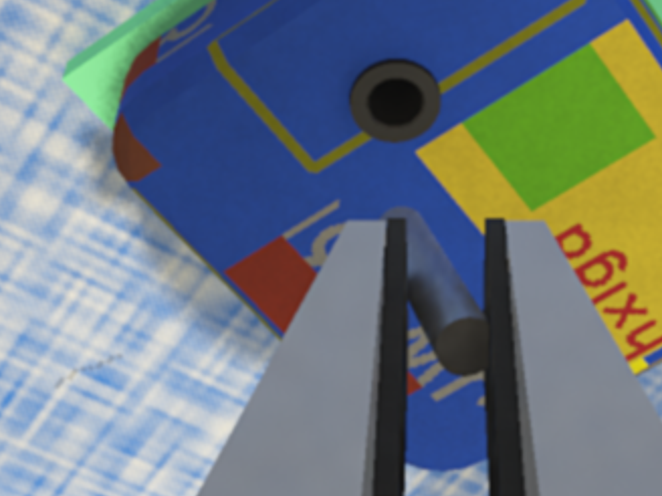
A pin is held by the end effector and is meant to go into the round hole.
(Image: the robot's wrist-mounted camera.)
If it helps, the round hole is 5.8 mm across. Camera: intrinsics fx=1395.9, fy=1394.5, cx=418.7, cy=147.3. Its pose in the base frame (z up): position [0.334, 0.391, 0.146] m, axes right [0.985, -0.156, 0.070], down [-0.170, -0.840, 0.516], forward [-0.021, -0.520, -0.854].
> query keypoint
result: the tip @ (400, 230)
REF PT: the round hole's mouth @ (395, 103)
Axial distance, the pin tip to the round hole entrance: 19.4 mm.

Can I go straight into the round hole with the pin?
No. Tilt the pin's back end 8 degrees left and 16 degrees away from the camera, pivoting on its tip. Shift the pin 1 mm right and 3 mm toward the camera. Then slide it straight in.
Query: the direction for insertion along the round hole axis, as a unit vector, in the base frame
[0.00, 0.00, -1.00]
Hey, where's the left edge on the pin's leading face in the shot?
(375, 234)
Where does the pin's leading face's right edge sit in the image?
(425, 226)
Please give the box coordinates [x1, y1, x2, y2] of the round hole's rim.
[368, 79, 423, 127]
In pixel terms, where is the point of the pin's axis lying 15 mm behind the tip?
(431, 284)
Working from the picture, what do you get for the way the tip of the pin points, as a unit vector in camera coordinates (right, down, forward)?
[-0.18, -0.24, 0.95]
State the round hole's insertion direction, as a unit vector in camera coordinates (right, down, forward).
[-0.07, -0.52, 0.85]
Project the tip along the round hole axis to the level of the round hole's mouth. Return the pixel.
(389, 126)
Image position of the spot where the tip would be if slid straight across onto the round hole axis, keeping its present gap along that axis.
(407, 205)
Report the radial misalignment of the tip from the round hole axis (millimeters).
3
